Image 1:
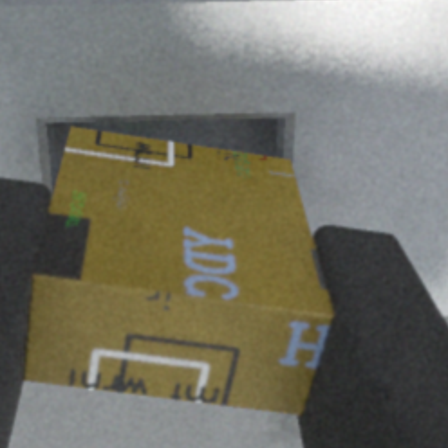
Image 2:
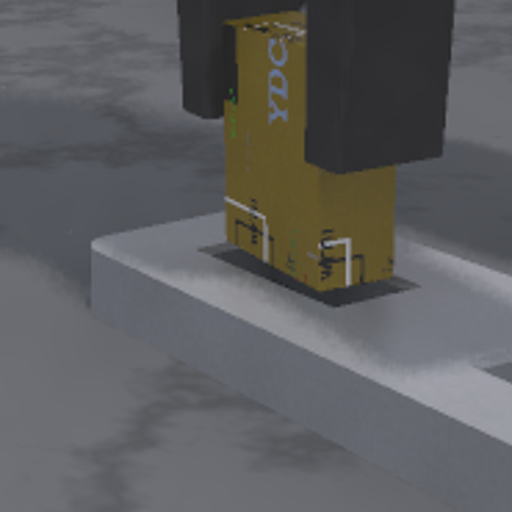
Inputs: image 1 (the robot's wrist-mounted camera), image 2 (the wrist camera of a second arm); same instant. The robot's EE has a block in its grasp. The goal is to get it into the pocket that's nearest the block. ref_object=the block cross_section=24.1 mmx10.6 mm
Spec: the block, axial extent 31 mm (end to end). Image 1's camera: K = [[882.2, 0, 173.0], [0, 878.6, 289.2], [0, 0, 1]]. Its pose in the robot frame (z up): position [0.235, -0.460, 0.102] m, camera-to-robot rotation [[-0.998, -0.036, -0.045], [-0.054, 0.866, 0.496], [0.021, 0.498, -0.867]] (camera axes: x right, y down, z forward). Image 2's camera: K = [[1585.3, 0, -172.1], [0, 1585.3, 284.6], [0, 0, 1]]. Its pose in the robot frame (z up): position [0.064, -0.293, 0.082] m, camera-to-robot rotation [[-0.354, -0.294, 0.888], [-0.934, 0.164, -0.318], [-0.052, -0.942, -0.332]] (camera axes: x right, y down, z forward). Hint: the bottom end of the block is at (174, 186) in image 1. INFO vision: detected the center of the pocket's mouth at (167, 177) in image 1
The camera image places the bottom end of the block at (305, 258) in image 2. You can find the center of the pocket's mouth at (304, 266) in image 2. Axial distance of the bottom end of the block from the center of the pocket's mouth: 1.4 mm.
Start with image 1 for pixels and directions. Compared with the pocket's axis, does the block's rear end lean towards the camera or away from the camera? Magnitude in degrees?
2 deg away
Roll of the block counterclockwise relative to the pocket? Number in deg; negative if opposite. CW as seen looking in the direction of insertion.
-10
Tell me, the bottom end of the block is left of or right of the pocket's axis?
right
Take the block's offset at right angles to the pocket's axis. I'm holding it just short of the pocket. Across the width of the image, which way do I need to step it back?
To the left.
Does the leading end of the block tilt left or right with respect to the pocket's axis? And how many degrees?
1 deg right
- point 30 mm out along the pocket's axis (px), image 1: (172, 316)
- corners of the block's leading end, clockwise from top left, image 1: (71, 126), (290, 158), (269, 242), (61, 213)
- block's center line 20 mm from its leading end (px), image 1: (174, 279)
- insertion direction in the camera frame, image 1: [-0.02, -0.50, 0.87]
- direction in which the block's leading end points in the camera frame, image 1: [0.00, -0.53, 0.85]
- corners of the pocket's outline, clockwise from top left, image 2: (204, 249), (277, 233), (412, 285), (334, 304)
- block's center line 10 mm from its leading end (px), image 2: (306, 187)
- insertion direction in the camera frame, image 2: [0.05, 0.94, 0.33]
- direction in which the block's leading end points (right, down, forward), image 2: [0.10, 0.94, 0.33]
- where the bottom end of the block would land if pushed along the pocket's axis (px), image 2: (305, 269)
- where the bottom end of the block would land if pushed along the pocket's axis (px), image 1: (173, 181)
